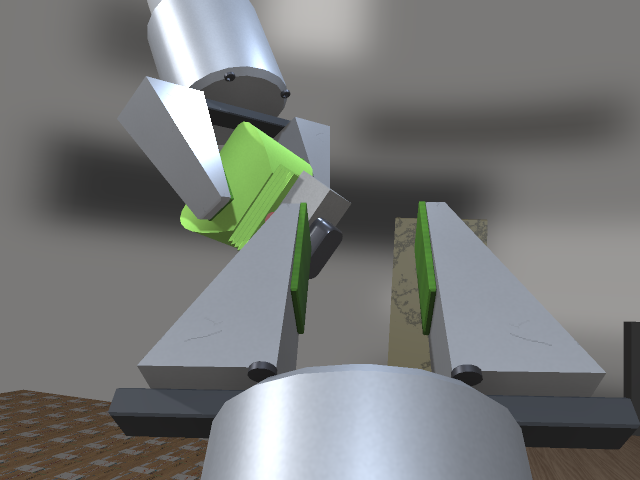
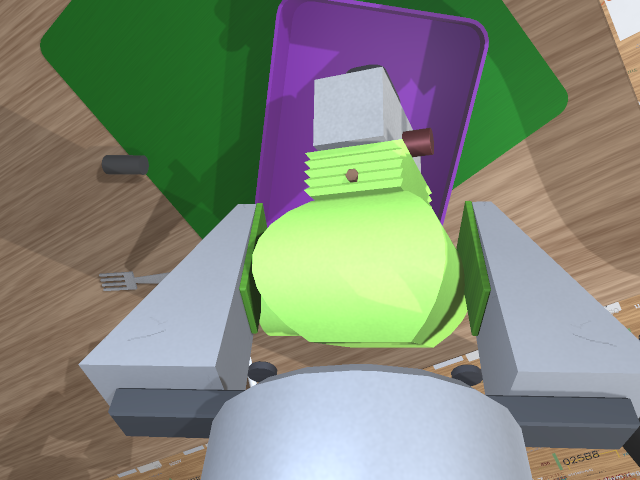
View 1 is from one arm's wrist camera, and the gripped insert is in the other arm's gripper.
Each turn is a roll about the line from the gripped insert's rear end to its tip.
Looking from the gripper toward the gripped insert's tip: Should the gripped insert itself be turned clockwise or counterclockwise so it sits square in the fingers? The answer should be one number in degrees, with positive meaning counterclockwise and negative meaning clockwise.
-17
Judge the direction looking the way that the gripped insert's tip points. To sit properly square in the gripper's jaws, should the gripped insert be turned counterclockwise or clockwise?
clockwise
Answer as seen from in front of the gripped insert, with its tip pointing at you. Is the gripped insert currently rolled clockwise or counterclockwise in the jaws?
clockwise
